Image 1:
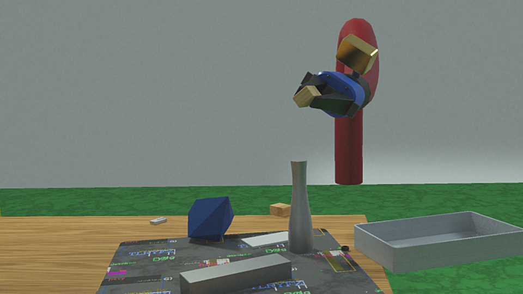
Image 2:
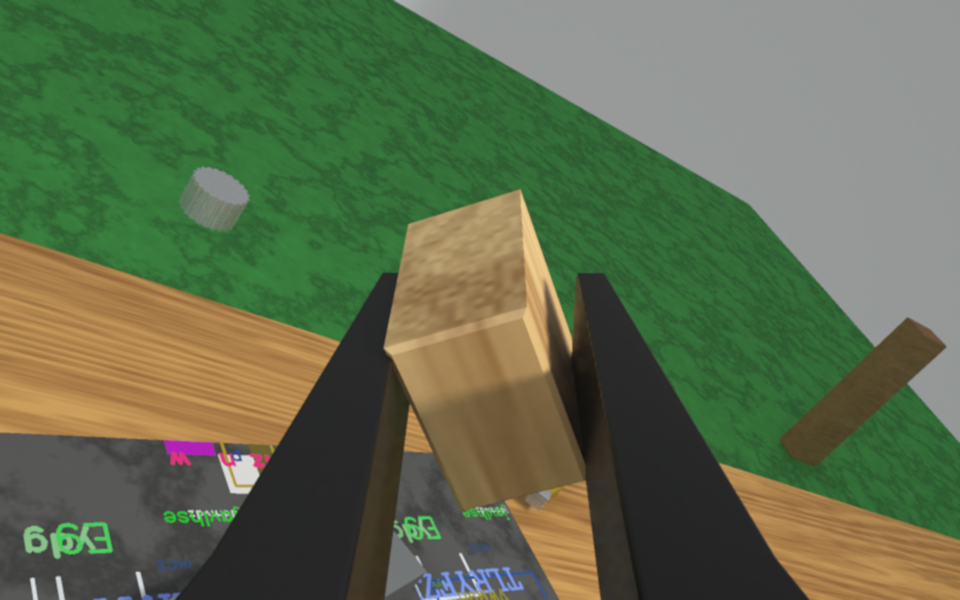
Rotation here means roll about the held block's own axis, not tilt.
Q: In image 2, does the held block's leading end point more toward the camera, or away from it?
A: away
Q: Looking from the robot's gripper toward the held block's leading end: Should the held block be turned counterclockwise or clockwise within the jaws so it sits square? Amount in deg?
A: clockwise, 19°
